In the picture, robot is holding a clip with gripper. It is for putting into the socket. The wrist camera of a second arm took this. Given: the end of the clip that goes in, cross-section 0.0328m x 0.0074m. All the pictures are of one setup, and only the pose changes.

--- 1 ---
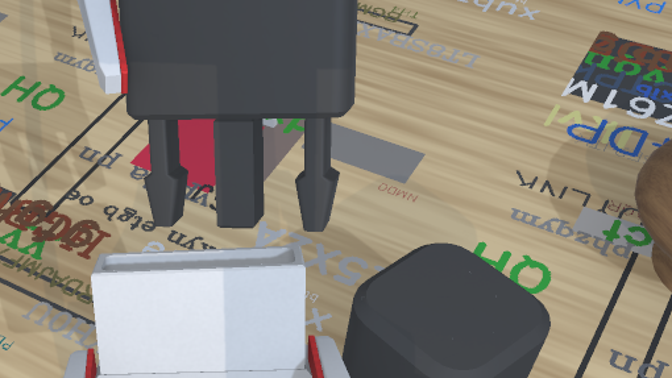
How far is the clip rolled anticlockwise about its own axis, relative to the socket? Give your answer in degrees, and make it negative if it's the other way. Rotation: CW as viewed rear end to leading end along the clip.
-15
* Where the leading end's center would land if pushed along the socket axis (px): (241, 256)

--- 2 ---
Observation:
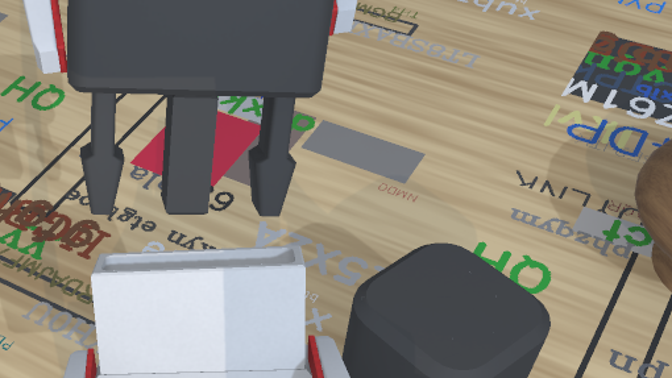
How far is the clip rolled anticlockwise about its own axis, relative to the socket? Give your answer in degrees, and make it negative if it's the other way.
+10
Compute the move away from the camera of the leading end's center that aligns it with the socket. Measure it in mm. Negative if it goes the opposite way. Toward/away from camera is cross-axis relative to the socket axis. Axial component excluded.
+13.2
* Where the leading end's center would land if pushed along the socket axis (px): (187, 285)

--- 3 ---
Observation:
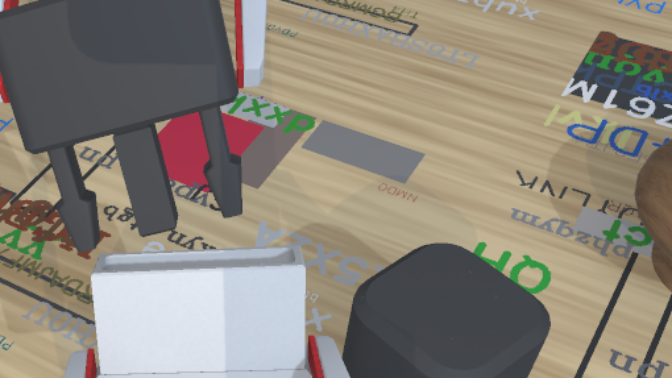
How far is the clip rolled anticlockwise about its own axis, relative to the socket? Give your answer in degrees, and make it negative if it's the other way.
0
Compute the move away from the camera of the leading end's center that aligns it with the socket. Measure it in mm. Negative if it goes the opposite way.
-2.0
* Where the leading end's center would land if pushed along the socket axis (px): (161, 257)
